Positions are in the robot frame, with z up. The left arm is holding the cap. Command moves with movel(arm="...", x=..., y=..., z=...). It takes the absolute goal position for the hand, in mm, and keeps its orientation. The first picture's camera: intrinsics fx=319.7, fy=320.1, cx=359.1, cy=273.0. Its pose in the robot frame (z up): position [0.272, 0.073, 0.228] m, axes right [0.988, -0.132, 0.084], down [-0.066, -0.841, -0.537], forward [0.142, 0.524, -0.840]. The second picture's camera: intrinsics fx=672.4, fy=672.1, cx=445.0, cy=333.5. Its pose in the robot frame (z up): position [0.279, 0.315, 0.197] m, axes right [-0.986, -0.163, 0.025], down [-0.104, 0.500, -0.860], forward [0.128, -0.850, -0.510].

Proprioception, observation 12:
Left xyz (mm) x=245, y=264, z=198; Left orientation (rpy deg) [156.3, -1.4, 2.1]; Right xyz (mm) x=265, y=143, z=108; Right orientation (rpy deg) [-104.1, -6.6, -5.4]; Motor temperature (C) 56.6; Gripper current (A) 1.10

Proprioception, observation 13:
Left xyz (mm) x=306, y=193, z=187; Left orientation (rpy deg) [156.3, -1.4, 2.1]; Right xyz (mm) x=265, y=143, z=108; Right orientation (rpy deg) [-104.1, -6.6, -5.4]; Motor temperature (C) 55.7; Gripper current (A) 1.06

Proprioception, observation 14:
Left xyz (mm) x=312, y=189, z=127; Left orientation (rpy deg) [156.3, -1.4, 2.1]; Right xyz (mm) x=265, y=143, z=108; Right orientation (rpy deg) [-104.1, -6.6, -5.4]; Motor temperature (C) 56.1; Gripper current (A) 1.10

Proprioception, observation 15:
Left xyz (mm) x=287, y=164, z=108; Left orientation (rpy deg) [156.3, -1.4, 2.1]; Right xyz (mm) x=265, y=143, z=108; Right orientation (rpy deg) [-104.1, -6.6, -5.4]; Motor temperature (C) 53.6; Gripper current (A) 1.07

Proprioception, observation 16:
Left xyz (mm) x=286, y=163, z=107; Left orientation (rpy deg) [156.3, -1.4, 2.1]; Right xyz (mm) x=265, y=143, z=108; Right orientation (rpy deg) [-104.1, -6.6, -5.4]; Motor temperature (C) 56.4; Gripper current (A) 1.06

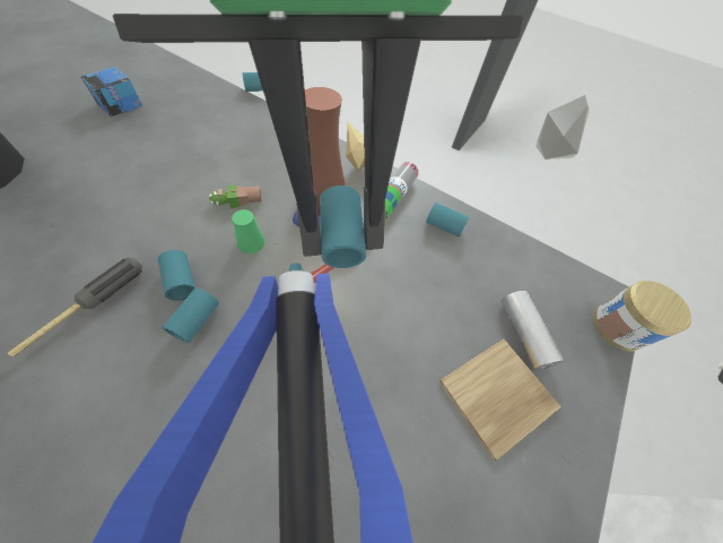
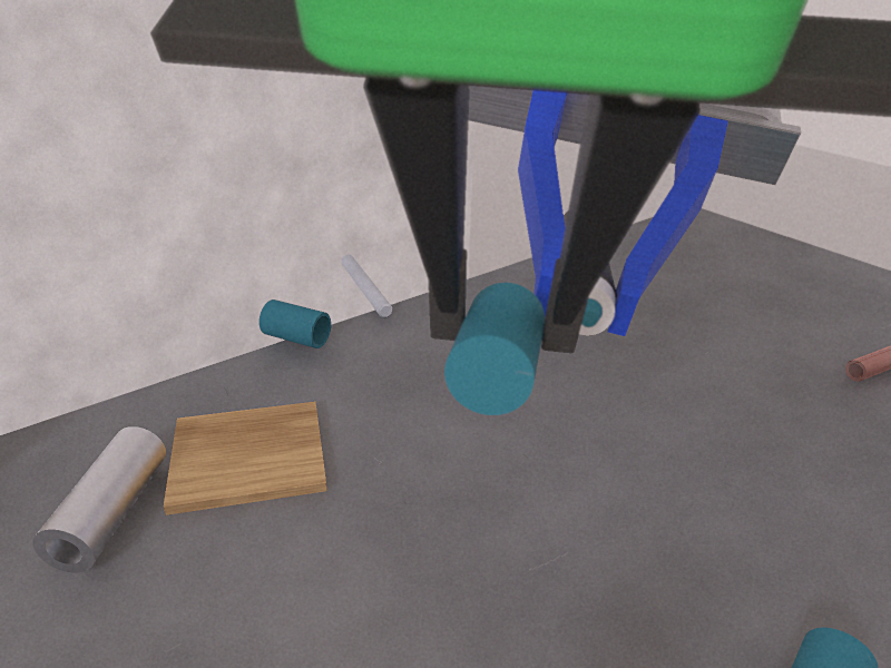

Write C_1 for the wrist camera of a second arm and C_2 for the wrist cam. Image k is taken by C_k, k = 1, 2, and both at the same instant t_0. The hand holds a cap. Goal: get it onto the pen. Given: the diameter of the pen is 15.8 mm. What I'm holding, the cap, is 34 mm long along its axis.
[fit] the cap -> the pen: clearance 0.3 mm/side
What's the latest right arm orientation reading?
[-104.1, -6.6, -5.4]
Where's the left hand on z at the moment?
107
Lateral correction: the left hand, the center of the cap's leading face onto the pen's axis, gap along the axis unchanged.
movel(arm="left", x=264, y=163, z=108)
